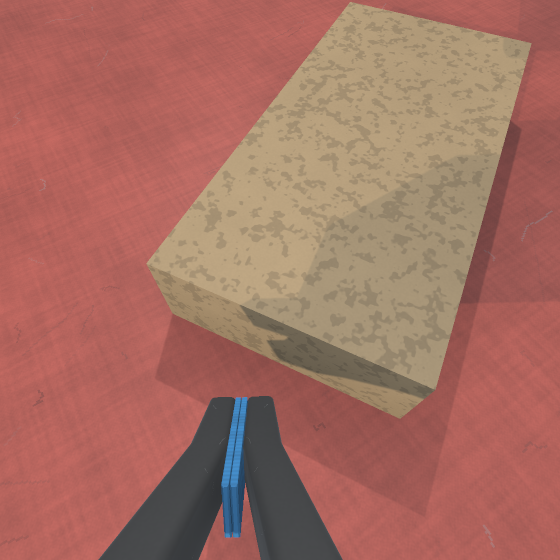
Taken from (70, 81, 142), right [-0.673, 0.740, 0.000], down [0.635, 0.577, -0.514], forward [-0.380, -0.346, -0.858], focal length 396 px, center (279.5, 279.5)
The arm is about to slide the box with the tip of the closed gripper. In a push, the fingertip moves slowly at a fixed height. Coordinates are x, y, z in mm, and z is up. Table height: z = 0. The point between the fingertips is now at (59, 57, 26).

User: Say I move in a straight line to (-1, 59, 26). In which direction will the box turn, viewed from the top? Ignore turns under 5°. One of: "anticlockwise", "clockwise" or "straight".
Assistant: anticlockwise

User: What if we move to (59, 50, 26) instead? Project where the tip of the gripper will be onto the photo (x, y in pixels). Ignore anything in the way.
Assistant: (226, 401)

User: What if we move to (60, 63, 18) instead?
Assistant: (257, 442)

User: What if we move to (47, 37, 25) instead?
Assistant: (226, 346)

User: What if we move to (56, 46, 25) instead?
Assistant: (226, 387)
